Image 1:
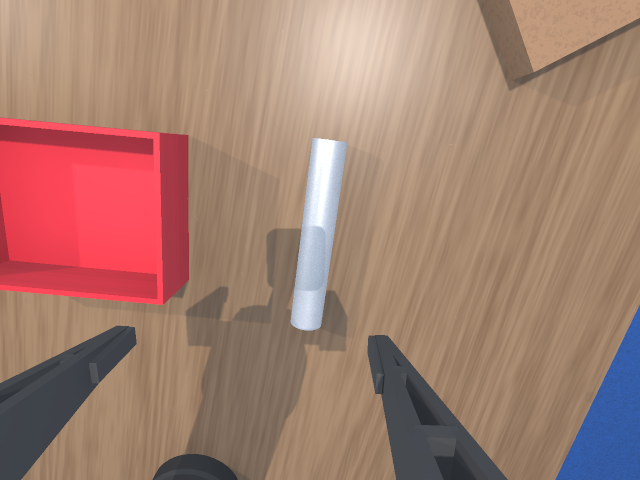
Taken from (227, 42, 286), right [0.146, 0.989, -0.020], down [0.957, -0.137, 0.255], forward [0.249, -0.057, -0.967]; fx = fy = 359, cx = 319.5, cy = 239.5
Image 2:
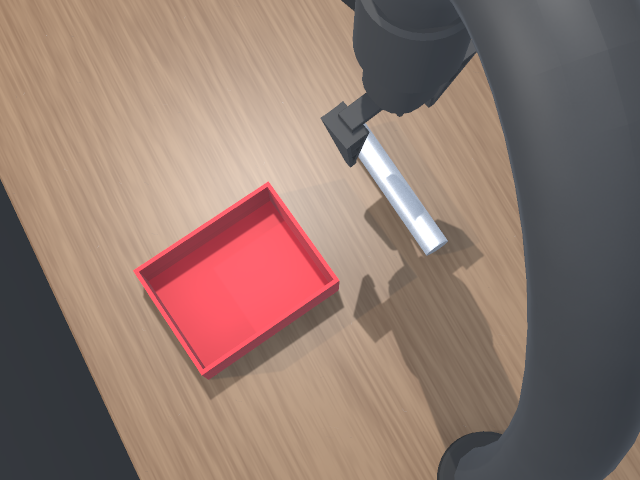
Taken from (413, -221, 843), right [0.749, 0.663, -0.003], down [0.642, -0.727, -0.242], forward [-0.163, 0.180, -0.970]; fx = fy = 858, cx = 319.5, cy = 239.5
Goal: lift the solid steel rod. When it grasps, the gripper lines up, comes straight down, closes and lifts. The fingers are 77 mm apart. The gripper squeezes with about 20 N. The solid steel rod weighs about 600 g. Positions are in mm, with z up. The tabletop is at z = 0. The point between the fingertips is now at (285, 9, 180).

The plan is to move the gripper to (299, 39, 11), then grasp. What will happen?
It's held firmly, and lifts cleanly.

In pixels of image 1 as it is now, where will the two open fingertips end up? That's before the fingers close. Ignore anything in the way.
(287, 237) and (384, 240)

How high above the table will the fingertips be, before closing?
11 mm
